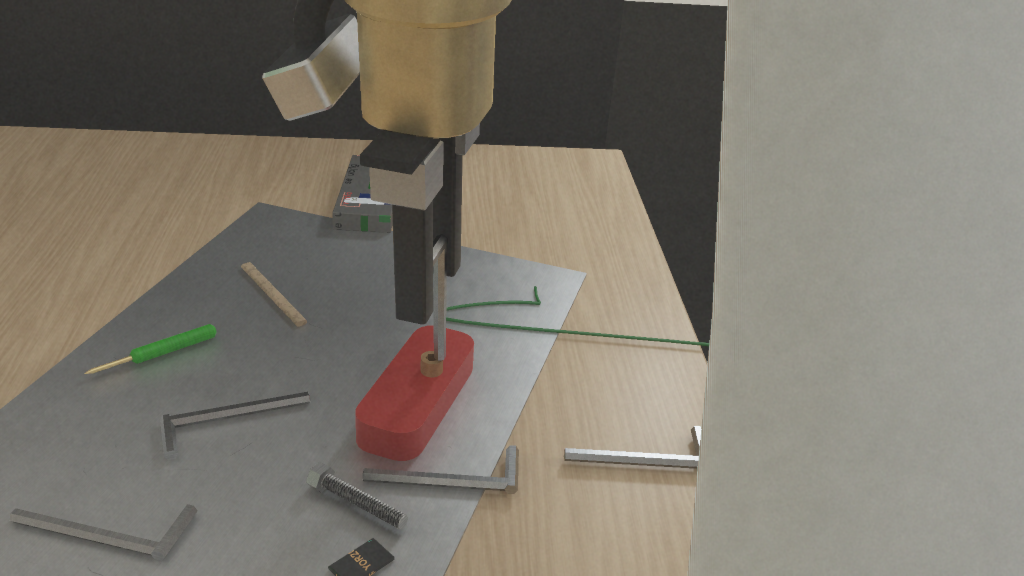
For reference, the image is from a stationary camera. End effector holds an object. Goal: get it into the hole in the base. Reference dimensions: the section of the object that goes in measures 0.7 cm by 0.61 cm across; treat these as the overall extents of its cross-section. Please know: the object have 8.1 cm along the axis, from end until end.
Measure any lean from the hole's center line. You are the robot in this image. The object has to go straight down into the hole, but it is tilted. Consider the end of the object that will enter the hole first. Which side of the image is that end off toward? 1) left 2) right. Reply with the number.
2
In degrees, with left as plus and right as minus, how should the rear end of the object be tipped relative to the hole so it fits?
-2°
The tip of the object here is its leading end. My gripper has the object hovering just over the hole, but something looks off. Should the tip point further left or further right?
Further left.
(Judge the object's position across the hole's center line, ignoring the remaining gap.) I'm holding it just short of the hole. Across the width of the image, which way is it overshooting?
To the right.
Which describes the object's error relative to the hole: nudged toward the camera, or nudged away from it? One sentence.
It's nudged toward the camera.
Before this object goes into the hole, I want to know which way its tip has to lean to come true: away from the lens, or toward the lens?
Toward the lens
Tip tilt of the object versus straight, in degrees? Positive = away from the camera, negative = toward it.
+3°
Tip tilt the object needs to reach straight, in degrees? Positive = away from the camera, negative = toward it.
-3°
